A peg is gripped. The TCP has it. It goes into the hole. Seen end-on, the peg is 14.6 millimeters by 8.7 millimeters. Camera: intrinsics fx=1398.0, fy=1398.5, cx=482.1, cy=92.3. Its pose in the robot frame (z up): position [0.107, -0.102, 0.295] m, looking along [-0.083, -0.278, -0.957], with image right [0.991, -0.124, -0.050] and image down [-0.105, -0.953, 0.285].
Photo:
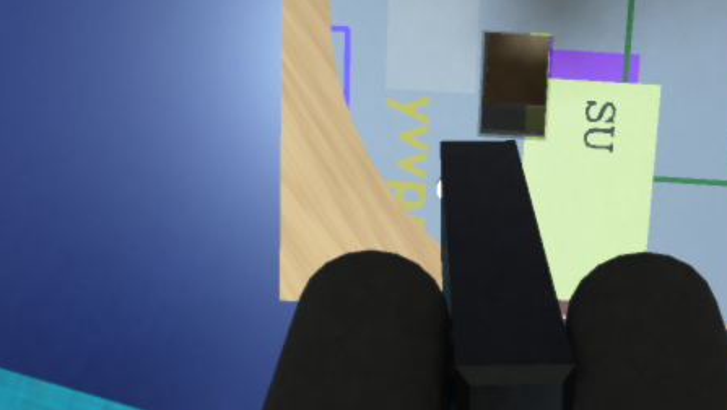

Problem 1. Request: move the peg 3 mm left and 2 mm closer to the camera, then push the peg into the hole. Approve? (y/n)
No. That move goes the wrong way. Swing the peg's rear end 5° left and 4° farther from the camera, pivoting on its tip. Roll it 3° clockwise, as seen from its rear end. Move the peg 3 mm right and 2 mm closer to the camera. Then guide it straight in.
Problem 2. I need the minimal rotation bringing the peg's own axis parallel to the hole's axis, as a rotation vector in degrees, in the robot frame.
[2, -6, 0]
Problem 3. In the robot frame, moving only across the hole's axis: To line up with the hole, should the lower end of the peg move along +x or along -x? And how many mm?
3 mm +x
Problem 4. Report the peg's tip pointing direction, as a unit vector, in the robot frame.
[-0.10, -0.04, -0.99]
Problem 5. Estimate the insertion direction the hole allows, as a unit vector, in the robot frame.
[0.00, 0.00, -1.00]
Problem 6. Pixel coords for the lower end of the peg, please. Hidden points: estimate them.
(477, 198)
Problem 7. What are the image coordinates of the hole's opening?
(515, 86)
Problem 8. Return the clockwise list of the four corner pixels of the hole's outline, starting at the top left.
(484, 32), (551, 36), (544, 138), (479, 134)
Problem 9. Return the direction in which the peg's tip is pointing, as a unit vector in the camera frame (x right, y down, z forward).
[-0.05, -0.23, 0.97]
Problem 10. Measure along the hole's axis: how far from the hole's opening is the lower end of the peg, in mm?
42 mm
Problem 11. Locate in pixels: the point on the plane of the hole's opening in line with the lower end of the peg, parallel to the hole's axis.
(492, 96)
